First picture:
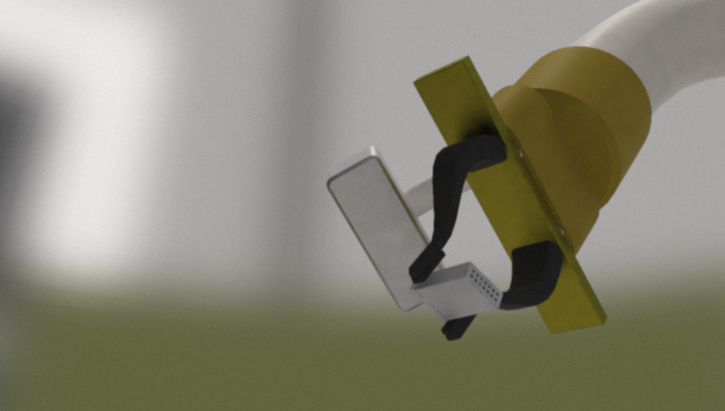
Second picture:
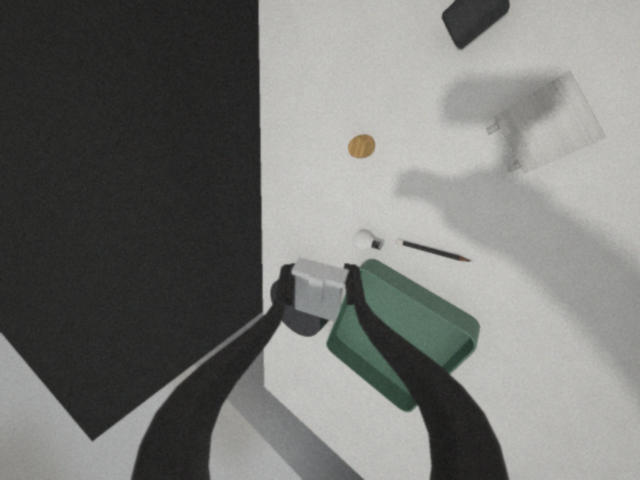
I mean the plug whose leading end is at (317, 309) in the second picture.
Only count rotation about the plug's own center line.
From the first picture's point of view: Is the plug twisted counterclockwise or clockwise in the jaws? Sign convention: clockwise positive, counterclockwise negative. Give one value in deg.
-18

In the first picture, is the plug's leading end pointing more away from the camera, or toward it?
toward

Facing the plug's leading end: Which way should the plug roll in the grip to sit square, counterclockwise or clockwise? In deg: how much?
18° clockwise
